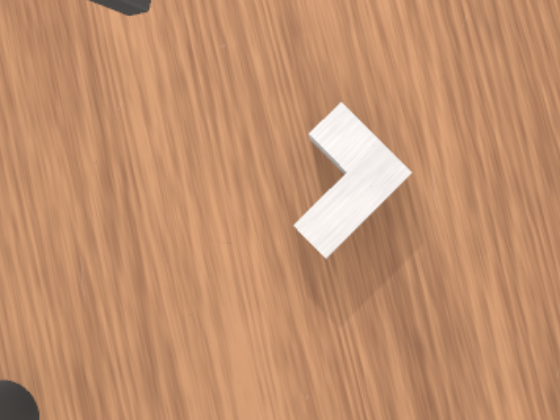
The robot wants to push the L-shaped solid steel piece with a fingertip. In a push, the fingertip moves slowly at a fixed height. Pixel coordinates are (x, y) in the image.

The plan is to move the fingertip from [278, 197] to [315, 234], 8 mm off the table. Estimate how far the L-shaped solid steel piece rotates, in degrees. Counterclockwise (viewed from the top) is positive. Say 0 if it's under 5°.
21
